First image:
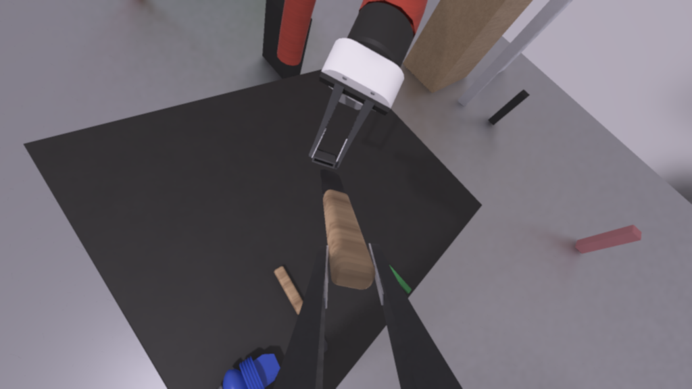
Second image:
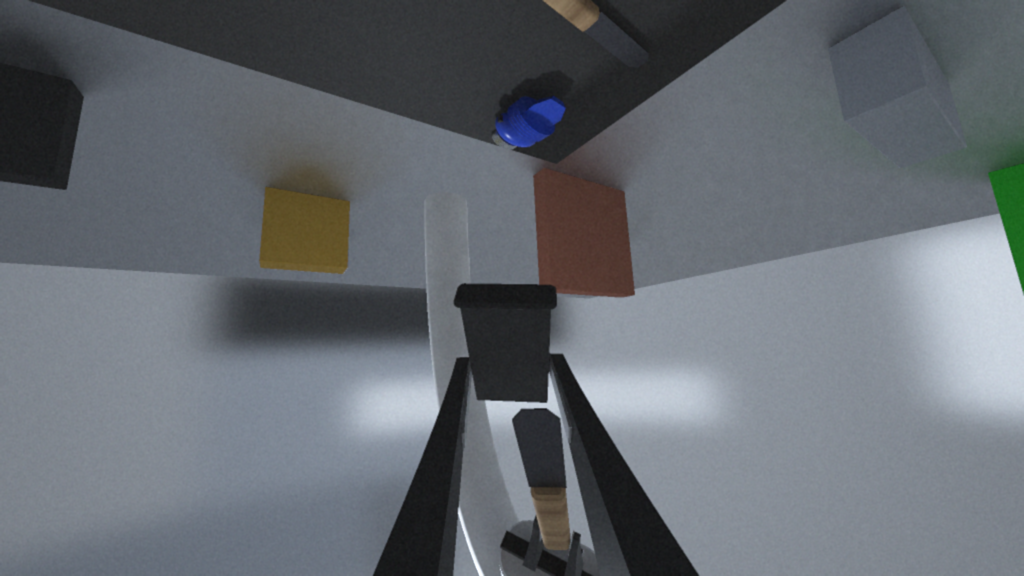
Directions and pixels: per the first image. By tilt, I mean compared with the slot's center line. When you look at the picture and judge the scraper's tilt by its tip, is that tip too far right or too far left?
The tip is too far left.
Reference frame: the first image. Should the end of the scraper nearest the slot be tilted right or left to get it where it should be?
right
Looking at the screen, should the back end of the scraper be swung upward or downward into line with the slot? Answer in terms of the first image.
upward
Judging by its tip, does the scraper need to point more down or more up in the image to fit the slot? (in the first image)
down
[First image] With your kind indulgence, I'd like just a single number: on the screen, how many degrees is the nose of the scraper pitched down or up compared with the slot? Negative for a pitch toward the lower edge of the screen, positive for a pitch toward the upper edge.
+3°
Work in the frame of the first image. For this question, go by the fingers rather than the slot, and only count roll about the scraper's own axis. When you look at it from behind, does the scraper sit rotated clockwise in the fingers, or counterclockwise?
clockwise
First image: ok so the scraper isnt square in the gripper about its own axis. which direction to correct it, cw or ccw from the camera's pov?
ccw
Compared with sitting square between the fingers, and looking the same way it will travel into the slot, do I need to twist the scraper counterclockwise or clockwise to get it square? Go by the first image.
counterclockwise
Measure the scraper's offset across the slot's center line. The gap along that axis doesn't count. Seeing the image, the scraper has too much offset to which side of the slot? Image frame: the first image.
The right
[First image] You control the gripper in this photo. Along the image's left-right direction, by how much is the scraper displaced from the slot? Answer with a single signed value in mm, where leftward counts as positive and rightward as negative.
-6.1 mm
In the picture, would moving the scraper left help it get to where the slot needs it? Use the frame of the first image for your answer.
Yes
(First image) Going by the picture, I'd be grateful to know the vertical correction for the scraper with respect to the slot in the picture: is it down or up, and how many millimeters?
Up, 5.7 mm
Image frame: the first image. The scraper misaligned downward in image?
Yes
